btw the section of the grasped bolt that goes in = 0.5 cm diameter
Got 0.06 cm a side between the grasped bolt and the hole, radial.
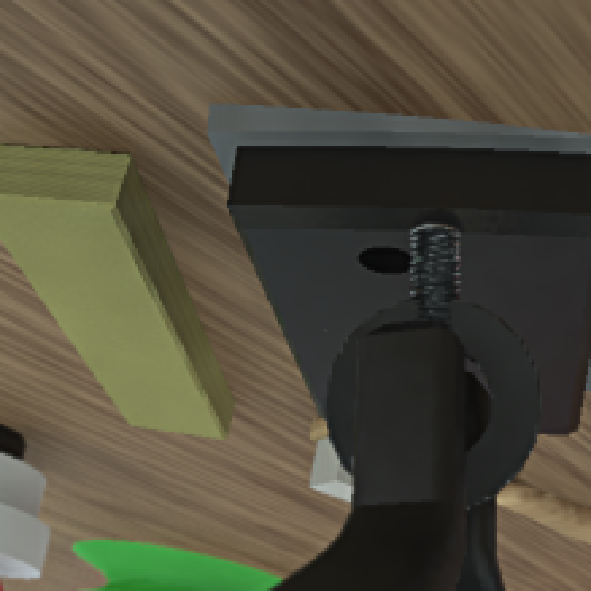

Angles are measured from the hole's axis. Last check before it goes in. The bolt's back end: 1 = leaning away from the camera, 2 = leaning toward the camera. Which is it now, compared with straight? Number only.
1

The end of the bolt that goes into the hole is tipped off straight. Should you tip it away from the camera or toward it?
away

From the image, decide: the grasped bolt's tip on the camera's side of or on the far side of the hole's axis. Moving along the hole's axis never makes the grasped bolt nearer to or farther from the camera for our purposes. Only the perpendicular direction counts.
camera's side

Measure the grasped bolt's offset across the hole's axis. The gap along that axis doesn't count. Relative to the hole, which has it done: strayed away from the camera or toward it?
toward

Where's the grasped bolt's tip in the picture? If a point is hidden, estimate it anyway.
(435, 230)

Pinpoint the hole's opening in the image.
(386, 260)

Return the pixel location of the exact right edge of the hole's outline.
(415, 263)

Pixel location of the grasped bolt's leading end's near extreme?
(437, 223)

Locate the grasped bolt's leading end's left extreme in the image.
(411, 229)

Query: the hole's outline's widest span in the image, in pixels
58

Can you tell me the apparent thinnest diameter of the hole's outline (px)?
27

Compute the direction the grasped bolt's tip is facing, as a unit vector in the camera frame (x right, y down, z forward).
[0.01, -1.00, 0.04]

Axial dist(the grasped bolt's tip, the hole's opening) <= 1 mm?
yes

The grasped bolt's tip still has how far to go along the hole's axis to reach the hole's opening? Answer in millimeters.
0.7 mm
